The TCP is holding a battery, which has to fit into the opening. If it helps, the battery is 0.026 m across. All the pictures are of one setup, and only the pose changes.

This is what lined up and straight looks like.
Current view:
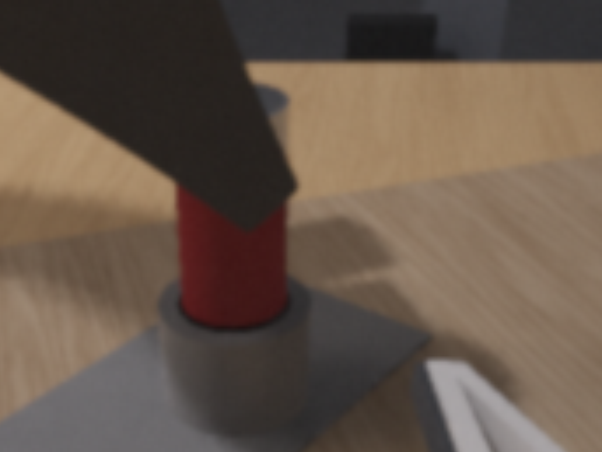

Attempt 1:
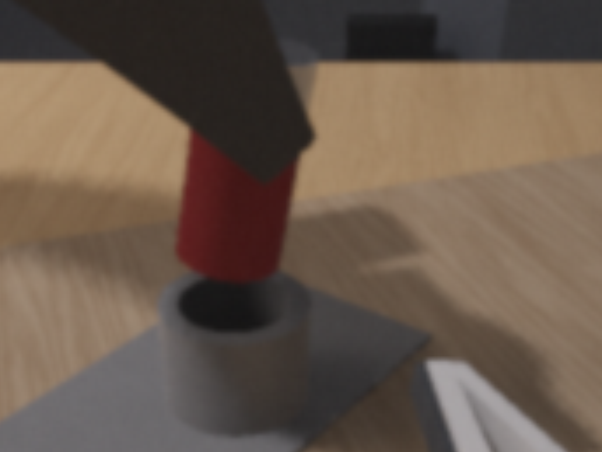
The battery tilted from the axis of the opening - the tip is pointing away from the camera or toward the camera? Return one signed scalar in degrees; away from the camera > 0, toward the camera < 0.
-2.9
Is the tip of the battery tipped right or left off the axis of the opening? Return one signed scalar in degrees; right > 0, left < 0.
-9.6
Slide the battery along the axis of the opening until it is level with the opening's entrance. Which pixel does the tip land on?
[228, 293]

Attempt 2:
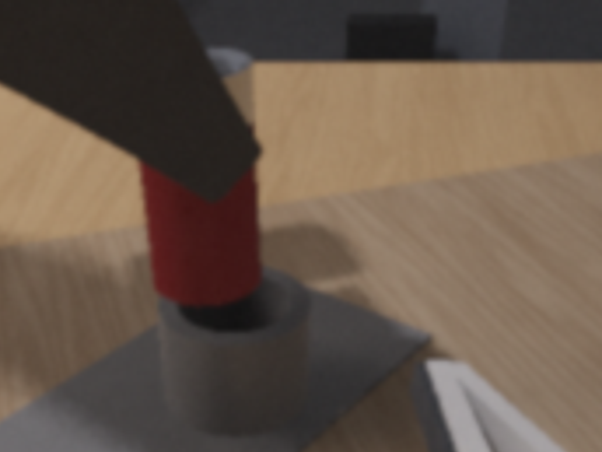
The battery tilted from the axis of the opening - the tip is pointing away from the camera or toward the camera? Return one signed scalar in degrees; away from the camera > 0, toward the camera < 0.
-2.6
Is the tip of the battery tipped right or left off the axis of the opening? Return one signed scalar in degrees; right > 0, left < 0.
1.9
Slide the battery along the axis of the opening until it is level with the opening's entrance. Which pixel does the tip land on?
[208, 314]

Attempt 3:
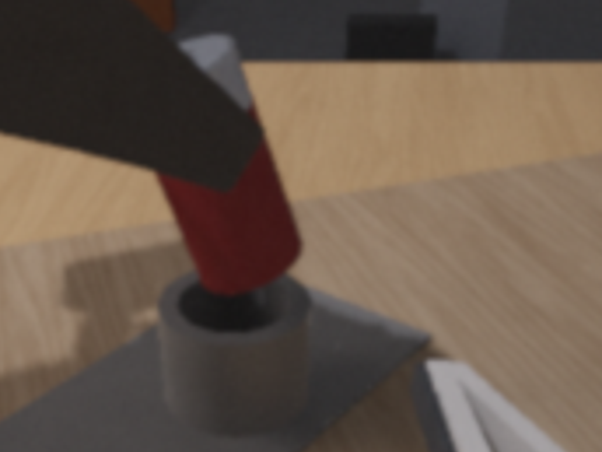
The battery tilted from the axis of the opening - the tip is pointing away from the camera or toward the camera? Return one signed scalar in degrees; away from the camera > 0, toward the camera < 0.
2.0
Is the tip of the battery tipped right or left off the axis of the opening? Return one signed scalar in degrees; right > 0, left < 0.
18.0
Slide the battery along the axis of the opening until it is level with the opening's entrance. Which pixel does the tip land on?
[252, 304]

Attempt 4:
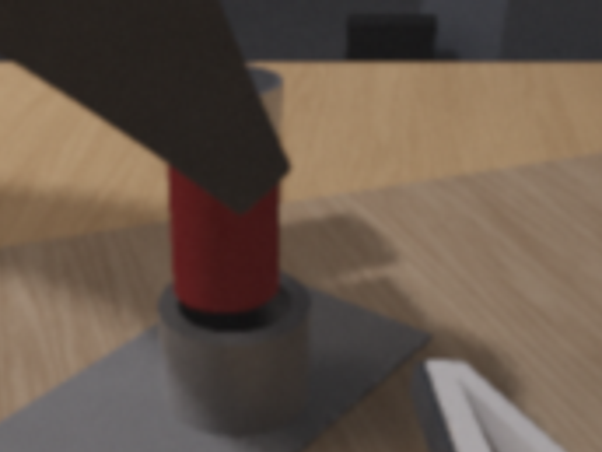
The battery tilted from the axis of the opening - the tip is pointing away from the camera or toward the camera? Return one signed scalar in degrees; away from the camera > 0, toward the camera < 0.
-2.4
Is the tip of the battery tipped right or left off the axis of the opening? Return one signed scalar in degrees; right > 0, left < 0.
-0.7
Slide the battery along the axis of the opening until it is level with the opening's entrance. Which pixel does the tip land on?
[226, 303]

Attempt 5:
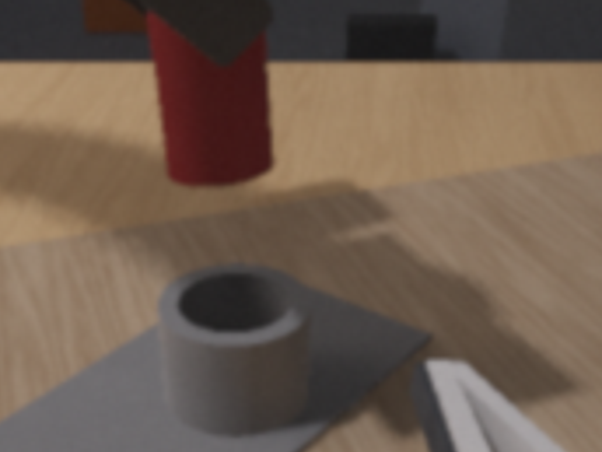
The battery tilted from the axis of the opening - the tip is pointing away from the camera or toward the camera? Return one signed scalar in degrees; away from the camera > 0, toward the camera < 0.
-5.7
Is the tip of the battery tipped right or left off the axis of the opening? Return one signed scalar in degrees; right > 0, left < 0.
3.5
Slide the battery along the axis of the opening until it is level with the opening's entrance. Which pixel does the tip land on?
[223, 273]

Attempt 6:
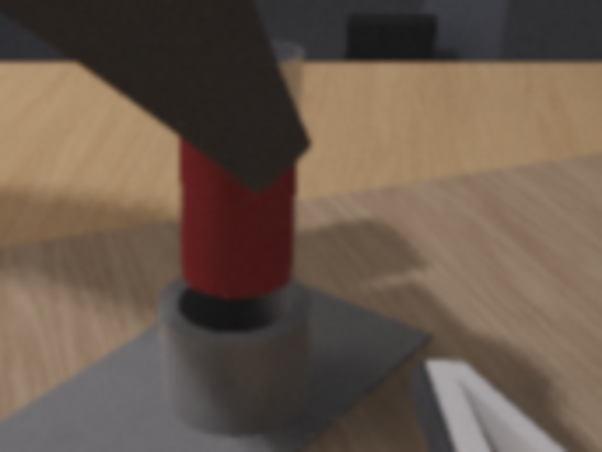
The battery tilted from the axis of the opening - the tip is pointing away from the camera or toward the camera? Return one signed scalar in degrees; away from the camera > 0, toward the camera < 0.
-5.1
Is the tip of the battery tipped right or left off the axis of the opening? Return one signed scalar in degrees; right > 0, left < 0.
-2.0
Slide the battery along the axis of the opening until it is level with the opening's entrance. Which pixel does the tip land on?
[237, 318]
